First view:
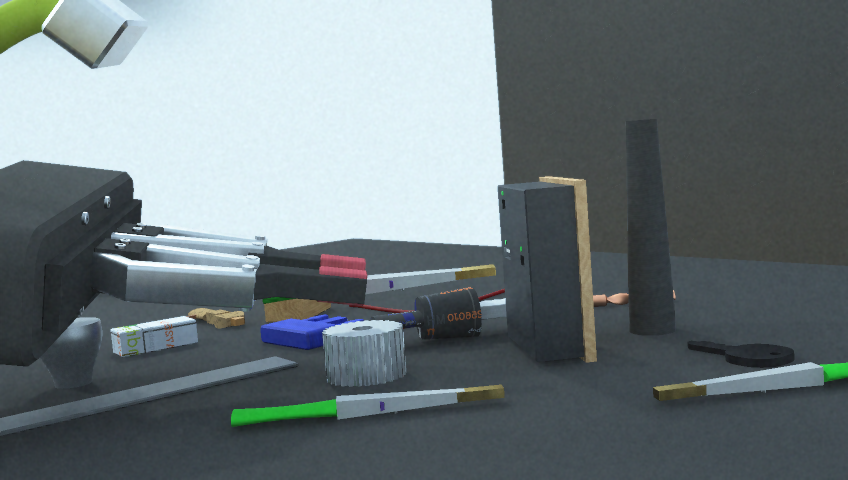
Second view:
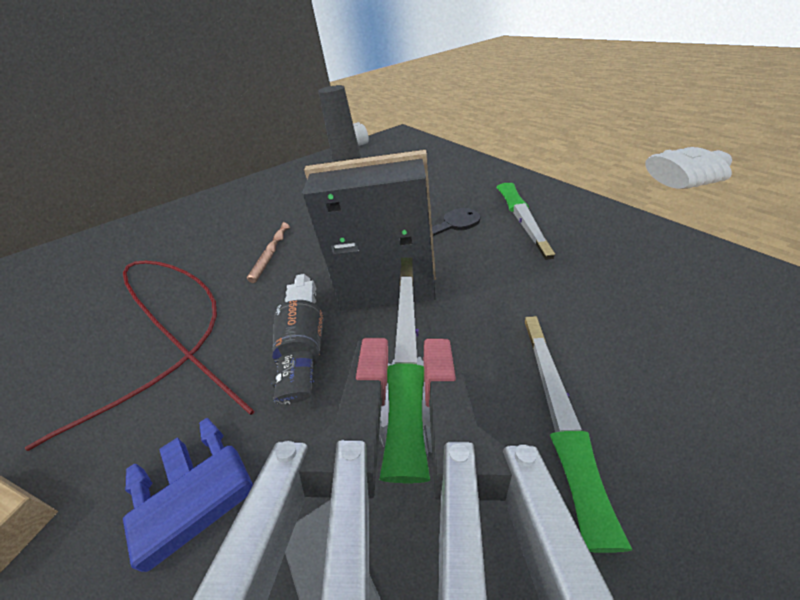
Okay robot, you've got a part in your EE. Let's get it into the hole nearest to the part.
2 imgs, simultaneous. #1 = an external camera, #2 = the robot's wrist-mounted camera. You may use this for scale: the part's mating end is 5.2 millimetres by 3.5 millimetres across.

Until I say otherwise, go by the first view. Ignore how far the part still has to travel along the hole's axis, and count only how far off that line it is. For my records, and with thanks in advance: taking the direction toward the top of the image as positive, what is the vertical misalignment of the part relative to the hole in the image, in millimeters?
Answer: -2.6 mm

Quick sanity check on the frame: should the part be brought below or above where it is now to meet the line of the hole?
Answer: Above

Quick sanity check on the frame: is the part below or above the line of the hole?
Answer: Below

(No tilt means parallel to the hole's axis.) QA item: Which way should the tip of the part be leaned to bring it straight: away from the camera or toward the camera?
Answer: The tip should be leaned 3° away from the camera.

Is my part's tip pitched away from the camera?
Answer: No.

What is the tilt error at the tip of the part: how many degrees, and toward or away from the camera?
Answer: 3° toward the camera
